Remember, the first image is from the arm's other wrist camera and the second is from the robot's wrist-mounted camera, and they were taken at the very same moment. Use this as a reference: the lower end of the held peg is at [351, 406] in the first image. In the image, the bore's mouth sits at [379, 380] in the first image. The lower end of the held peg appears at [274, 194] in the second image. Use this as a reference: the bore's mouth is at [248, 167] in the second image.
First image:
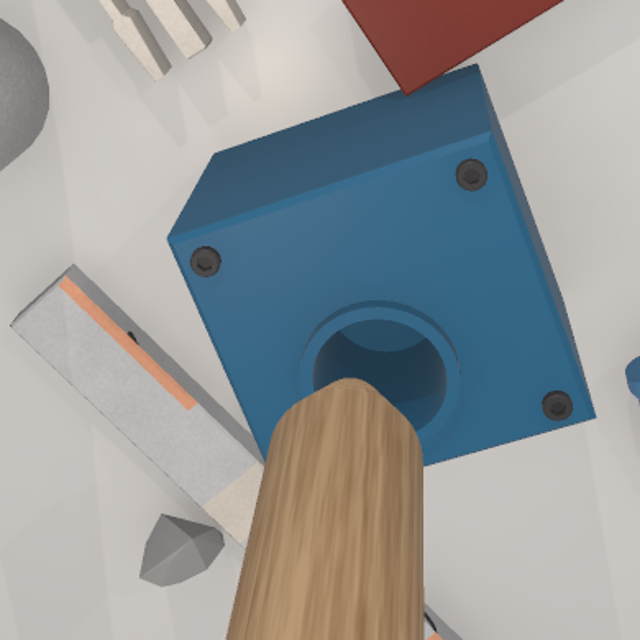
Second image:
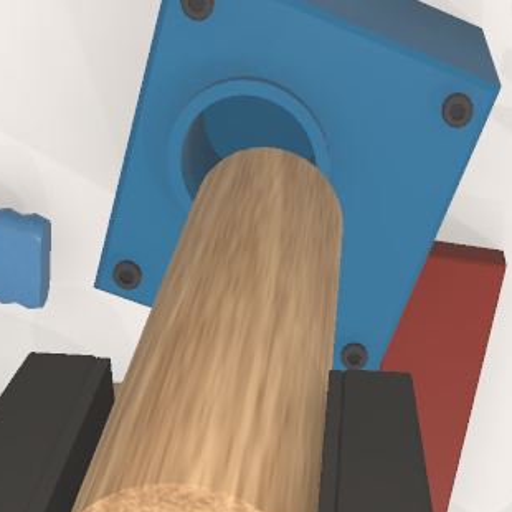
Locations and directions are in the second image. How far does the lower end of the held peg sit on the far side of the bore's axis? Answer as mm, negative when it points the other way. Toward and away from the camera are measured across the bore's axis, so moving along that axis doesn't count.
-2.0

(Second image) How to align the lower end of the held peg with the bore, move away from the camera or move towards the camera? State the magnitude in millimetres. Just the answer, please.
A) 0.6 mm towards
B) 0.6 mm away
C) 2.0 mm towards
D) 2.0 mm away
D

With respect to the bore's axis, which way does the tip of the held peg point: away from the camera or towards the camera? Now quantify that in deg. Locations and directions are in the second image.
0°
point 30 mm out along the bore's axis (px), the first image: [371, 494]
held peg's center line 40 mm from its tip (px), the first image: [330, 593]
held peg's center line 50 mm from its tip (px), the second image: [243, 333]
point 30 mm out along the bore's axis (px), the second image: [228, 233]
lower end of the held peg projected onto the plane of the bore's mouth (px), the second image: [281, 165]
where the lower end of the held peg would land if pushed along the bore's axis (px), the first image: [356, 358]
